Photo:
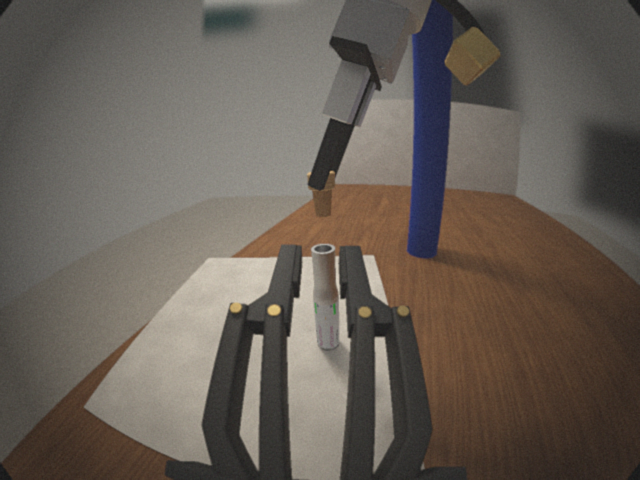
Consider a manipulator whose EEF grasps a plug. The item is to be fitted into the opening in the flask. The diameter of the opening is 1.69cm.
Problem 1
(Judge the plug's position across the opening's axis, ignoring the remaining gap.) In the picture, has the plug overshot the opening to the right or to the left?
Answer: It has overshot to the right.
